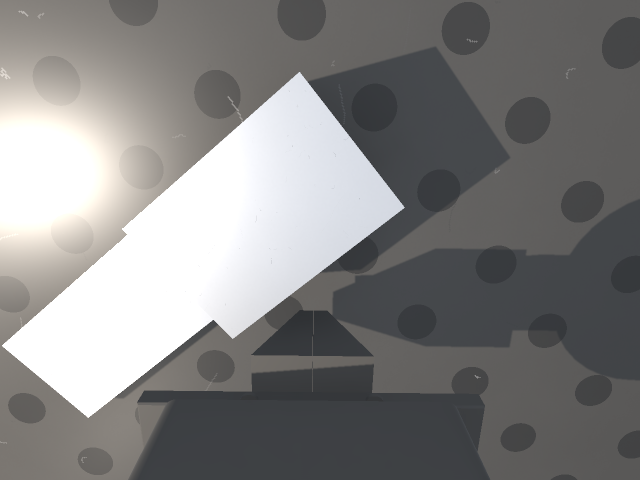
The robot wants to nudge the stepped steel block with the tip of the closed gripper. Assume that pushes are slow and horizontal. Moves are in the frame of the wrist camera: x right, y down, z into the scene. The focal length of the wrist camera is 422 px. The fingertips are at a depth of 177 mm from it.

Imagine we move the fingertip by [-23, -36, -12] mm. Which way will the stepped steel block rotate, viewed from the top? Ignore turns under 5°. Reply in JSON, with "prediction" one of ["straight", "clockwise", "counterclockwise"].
{"prediction": "counterclockwise"}

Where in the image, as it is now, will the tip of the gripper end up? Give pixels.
[253, 237]

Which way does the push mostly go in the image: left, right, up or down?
up

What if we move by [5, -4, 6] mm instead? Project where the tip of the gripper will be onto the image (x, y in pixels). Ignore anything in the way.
[324, 311]

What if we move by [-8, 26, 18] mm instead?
[297, 371]

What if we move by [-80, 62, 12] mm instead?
[134, 457]
